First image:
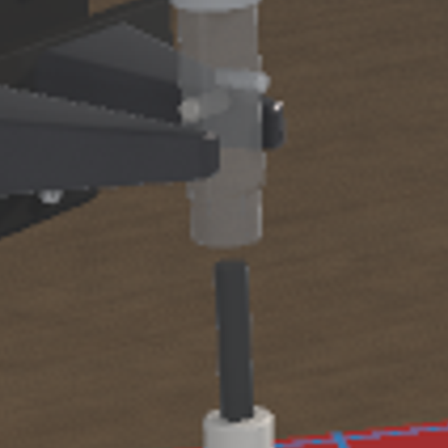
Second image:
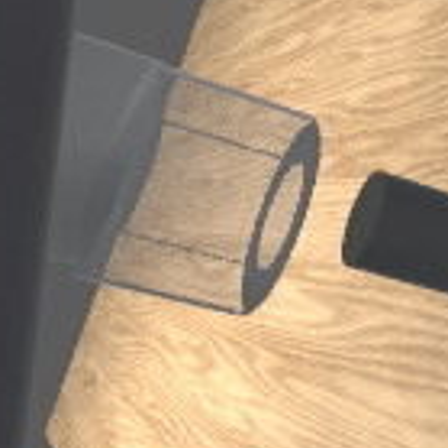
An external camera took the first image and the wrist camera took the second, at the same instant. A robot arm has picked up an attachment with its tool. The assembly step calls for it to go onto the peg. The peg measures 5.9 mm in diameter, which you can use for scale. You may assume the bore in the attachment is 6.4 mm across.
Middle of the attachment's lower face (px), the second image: (280, 215)
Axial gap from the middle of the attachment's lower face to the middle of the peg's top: 4.4 mm
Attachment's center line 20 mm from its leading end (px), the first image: (222, 126)
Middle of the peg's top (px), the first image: (230, 264)
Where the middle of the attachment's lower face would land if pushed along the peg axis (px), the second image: (355, 237)

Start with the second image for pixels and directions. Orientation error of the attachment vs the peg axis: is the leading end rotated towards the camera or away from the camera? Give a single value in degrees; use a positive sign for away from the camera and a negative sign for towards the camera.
0
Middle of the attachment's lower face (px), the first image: (227, 238)
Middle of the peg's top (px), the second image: (362, 218)
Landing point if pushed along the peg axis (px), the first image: (228, 262)

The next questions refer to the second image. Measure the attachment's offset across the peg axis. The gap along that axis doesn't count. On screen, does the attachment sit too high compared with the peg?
No
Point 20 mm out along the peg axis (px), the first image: (225, 153)
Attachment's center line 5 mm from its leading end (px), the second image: (188, 189)
